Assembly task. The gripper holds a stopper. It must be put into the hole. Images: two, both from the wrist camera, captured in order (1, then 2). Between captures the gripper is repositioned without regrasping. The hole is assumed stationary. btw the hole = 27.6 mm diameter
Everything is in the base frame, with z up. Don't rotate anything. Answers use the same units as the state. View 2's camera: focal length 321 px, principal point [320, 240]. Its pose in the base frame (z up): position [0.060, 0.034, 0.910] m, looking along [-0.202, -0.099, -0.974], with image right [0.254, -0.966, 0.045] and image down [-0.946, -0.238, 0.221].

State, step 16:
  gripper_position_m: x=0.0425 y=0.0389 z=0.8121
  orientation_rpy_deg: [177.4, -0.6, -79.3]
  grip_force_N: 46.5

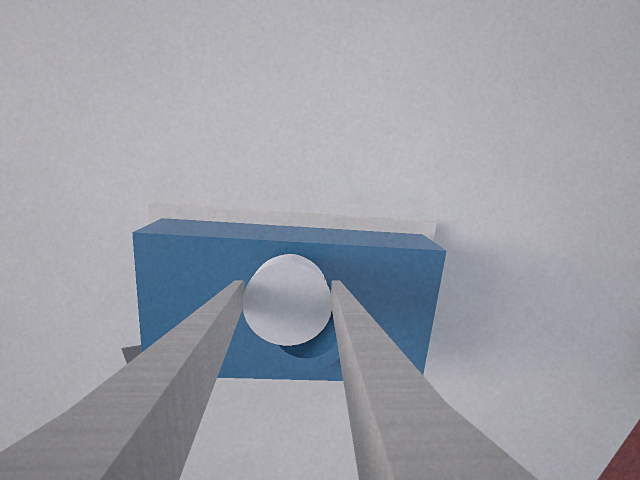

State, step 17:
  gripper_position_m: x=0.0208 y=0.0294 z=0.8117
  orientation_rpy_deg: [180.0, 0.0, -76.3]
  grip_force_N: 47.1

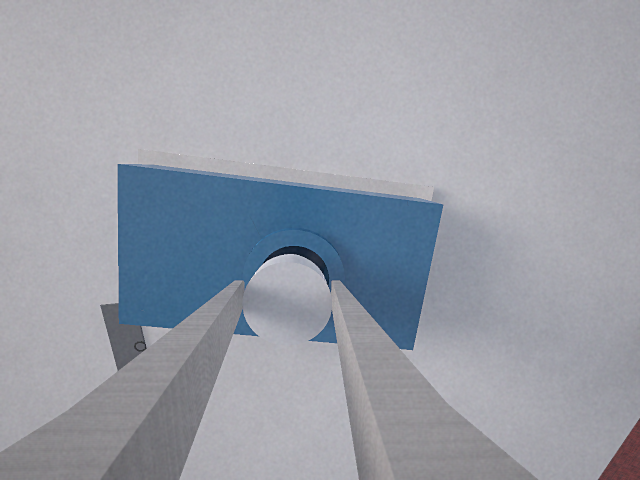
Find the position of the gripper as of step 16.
x=0.0425 y=0.0389 z=0.8121
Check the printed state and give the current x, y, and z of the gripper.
x=0.0208 y=0.0294 z=0.8117
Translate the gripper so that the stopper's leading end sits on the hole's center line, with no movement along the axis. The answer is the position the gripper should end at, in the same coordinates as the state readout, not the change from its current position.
x=0.0206 y=0.0281 z=0.8117
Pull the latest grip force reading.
47.1 N
